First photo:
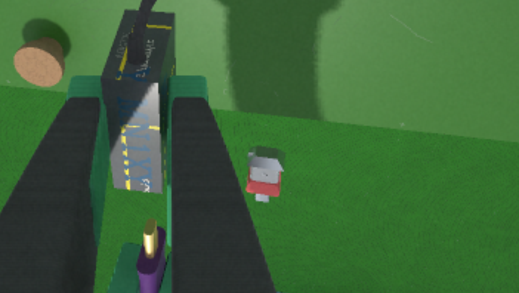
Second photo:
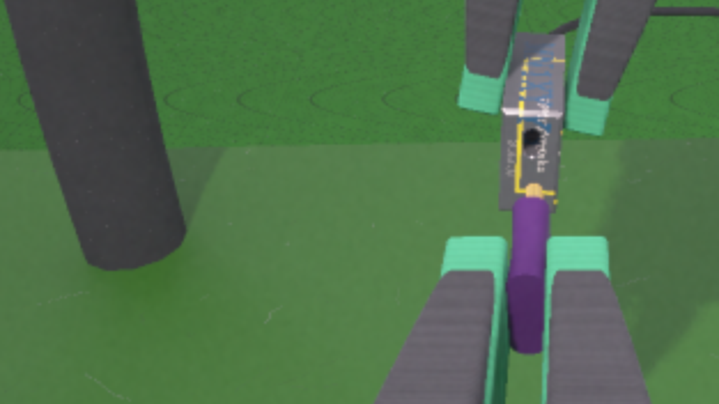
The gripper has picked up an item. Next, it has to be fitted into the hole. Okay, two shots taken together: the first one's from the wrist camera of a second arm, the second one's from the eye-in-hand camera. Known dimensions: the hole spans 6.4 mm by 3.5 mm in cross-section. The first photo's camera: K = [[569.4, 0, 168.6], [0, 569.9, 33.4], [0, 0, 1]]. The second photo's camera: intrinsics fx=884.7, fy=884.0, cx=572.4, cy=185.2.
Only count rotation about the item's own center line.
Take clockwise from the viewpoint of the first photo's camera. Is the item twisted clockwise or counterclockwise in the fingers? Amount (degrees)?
0°
